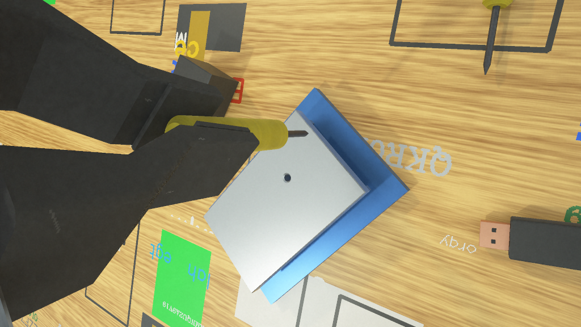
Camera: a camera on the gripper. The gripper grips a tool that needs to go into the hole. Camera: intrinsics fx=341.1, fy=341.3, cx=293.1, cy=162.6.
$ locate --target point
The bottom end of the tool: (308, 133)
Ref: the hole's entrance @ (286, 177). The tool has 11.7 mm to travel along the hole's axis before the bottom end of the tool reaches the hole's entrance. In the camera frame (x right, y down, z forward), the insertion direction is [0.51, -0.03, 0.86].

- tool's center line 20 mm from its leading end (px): (289, 133)
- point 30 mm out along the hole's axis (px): (253, 182)
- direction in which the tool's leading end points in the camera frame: [0.45, -0.09, 0.89]
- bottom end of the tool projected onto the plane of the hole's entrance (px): (318, 134)
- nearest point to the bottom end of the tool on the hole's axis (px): (274, 179)
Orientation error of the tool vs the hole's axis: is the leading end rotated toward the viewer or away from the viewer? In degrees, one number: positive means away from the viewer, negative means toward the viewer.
4
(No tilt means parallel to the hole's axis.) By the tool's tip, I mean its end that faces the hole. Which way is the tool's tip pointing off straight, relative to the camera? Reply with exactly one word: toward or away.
away
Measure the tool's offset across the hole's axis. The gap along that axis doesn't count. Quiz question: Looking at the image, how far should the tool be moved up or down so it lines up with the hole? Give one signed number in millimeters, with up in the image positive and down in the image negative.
-23 mm
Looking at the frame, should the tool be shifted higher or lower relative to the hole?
Lower
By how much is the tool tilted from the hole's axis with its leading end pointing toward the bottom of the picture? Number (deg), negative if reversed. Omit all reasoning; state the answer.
-4
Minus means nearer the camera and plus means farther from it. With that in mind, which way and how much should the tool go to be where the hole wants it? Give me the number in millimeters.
+20 mm
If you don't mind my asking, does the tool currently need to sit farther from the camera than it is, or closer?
farther
